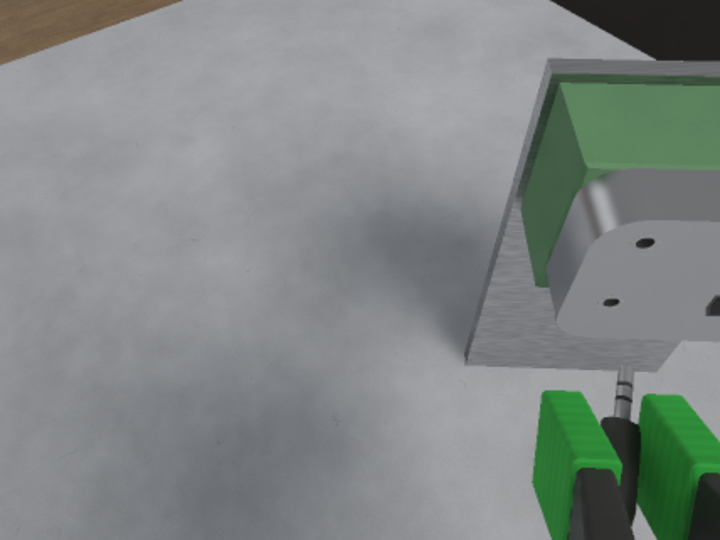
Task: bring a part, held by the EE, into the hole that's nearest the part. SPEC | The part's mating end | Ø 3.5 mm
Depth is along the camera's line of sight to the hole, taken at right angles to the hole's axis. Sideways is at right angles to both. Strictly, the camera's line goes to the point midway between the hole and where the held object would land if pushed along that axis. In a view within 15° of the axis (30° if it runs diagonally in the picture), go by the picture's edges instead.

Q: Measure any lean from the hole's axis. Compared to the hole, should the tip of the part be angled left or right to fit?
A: Left.

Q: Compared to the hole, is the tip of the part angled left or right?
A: Right.

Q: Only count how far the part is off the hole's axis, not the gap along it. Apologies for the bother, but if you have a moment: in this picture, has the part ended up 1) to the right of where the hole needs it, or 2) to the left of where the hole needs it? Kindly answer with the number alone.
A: 2

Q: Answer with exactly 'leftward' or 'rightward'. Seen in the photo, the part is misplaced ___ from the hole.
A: leftward

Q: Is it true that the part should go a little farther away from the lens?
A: Yes

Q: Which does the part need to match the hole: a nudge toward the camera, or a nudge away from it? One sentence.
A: It needs a nudge away from the camera.

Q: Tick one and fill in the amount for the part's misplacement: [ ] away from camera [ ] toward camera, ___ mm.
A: Toward camera, 3.8 mm
